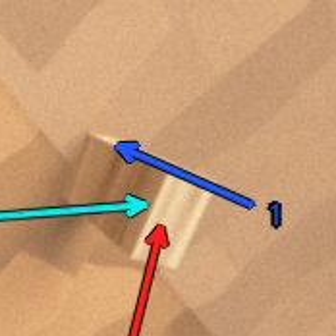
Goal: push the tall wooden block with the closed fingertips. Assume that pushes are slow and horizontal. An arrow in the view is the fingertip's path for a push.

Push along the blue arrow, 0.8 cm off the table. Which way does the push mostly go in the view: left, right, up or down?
left

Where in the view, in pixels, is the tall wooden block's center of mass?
(125, 191)

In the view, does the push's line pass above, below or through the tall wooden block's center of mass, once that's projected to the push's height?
Above it

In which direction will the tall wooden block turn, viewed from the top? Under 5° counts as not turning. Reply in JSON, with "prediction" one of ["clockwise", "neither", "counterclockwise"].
{"prediction": "counterclockwise"}
